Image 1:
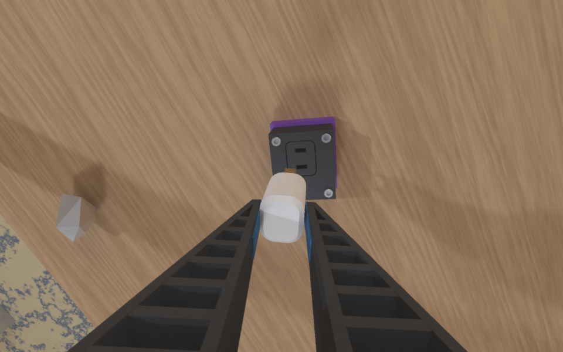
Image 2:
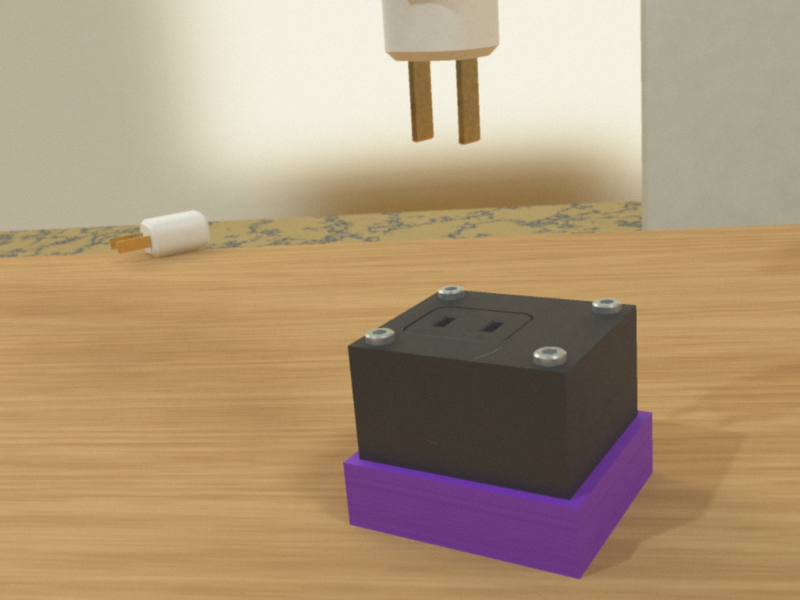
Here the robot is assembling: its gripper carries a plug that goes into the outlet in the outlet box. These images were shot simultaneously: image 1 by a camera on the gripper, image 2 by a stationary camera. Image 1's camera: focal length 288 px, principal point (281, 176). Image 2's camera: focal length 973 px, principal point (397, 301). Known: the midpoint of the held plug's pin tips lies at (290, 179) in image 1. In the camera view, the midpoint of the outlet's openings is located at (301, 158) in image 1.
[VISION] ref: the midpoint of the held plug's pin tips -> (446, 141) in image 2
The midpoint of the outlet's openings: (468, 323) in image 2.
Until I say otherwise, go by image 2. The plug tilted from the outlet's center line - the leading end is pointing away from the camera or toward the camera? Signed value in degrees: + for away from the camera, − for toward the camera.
1

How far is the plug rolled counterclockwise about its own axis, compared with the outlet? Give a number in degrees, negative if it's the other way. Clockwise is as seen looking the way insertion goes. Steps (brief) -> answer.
Across its leading end, its midline runs from (420, 140) to (472, 143)
Matched to the outlet, that would run from (418, 141) to (474, 142)
So it's rolled about 7° clockwise
Answer: -7

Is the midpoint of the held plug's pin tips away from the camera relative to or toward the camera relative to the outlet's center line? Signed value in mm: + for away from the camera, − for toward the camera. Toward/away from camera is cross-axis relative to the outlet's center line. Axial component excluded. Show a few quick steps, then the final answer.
Image 2: leading end at (446, 141), outlet at (468, 323)
Image 1: leading end at (290, 179), outlet at (301, 158)
Let g be the gap along the axis, d the offset away from image 2's camera, and s the offset to the right in image 2
s ≈ -2.3 mm
In image 2 it looks 40.6 mm out along the axis: 0.95 g + 0.32 d = 40.6
In image 1 it looks -4.4 mm across the axis (right is positive): 0.75 d + 0.66 s = -4.4
Solving: g = 44.0 mm, d = -3.8 mm
Answer: -3.8

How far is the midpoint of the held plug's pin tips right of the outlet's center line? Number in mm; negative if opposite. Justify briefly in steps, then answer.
Leading end at (446, 141), outlet at (468, 323)
Gap along the axis ≈ 44.1 mm
Pushed straight in, it lands at (458, 329)
Its miss has a component of 9.8 px left
Scale that way ≈ 4.22 px/mm
Offset = 9.8 / 4.22 = 2.3 mm
Answer: -2.3

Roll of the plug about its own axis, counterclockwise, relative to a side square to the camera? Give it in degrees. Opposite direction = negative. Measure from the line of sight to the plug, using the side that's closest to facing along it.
-36

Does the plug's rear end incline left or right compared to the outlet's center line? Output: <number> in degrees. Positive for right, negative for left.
1

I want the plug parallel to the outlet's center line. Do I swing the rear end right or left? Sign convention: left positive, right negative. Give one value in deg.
1
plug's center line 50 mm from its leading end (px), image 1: (281, 221)
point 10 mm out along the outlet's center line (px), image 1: (300, 162)
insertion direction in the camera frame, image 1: [0.11, -0.33, 0.94]
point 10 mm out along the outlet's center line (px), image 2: (465, 283)
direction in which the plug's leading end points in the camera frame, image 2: [0.06, 0.95, 0.30]
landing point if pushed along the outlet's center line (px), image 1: (295, 159)
